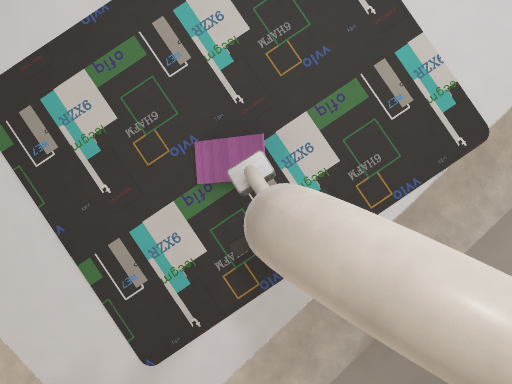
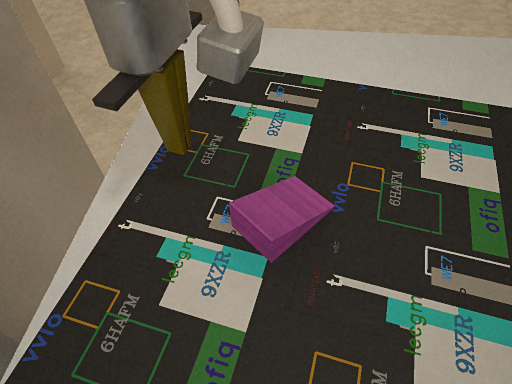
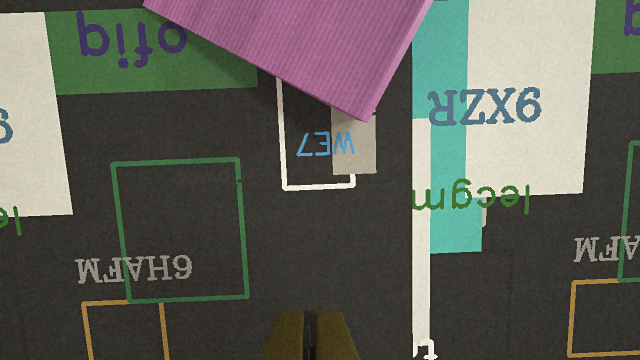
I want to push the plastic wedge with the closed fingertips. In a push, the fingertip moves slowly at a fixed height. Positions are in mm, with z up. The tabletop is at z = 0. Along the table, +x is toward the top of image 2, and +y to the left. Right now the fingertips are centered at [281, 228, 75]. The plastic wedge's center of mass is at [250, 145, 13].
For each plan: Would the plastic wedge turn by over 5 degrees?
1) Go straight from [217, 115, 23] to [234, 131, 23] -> No.
